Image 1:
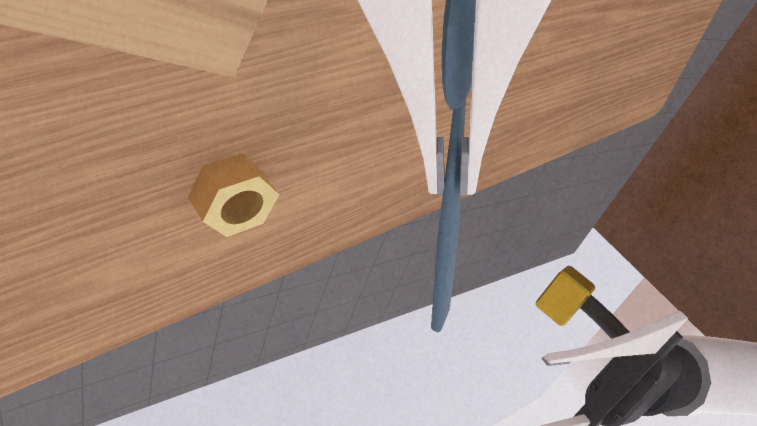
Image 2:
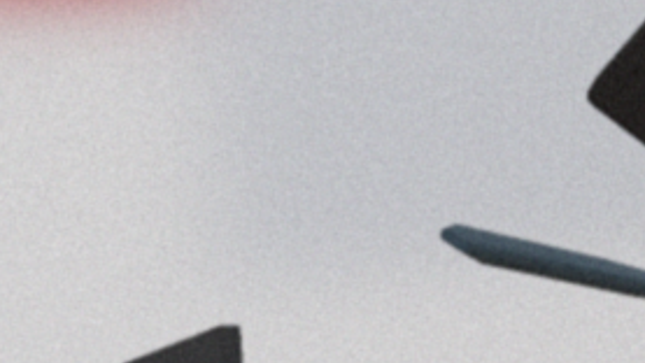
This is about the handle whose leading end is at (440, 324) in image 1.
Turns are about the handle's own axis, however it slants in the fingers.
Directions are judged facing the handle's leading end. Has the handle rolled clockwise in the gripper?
No
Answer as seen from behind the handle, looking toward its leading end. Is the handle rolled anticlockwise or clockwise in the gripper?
Clockwise
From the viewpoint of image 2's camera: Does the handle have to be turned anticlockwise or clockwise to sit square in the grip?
Clockwise
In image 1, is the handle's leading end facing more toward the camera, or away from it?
Away
